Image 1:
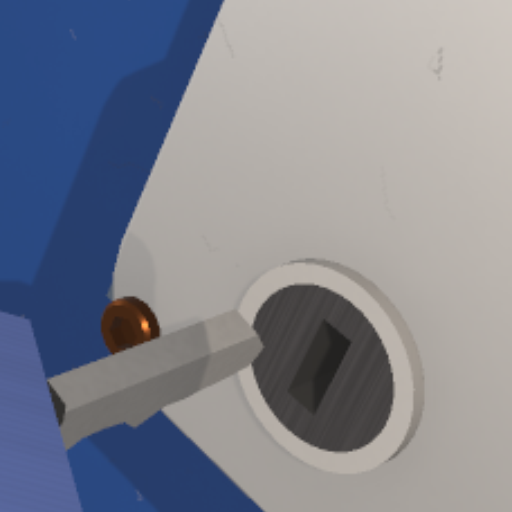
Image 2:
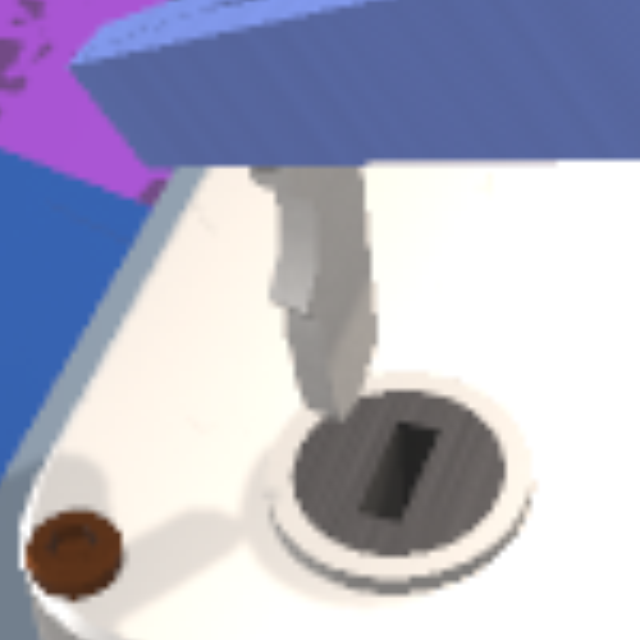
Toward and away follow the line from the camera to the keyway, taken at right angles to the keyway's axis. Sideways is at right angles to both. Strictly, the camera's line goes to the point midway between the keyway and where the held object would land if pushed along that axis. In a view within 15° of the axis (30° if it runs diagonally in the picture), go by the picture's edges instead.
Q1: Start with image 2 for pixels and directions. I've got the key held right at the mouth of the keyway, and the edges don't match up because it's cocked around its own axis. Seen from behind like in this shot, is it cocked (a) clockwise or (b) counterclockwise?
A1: a

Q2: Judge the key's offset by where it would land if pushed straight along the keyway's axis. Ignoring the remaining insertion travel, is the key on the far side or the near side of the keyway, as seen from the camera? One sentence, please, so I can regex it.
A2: It is on the far side.

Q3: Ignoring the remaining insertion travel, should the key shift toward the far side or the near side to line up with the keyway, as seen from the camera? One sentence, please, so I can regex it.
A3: It should shift toward the near side.

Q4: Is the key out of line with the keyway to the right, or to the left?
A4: left

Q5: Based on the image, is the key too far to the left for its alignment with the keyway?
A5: Yes
